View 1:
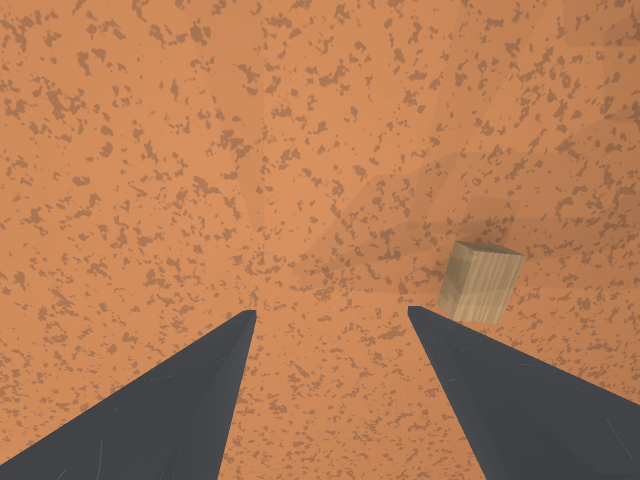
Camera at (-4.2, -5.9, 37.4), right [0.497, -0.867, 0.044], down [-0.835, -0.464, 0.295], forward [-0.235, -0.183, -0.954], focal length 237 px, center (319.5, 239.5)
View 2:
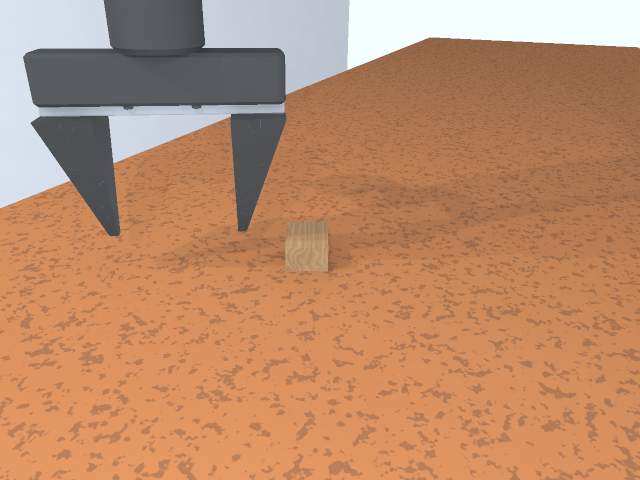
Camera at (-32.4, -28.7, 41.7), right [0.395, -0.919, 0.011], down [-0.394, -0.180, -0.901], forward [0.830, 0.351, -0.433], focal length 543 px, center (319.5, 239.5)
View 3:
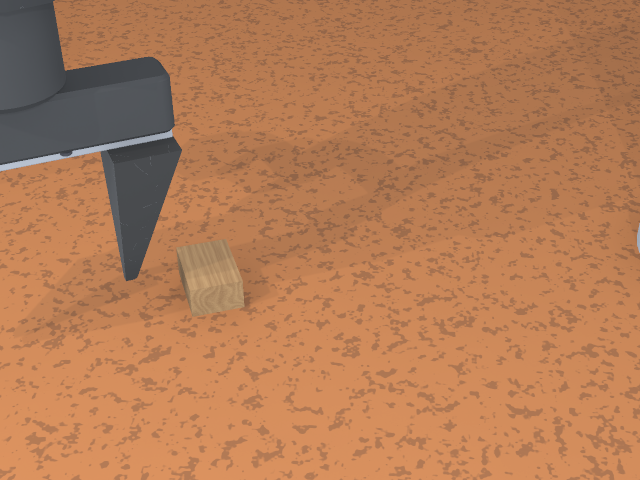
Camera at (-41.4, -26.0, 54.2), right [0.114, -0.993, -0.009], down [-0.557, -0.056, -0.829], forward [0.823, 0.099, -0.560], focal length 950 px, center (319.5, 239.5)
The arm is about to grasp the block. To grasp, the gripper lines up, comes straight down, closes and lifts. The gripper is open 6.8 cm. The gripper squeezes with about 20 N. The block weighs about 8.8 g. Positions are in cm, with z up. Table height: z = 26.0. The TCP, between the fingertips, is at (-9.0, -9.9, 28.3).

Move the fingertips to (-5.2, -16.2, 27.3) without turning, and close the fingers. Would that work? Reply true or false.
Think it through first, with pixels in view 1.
Open fingertips: (411, 293) and (544, 290)
Their height above the table: 1.3 cm
Way in: clear.
The fingers overlap it by 0.3 cm from their tips.
Width at the pads: 2.5 cm
Once gripped, the pads press on it about 5° from head-on.
Weight: about 8.8 g
Center of mass: (476, 281), 0.3 cm horizontally from the middle of where it's gripped
The pads can hold that.
Answer: true
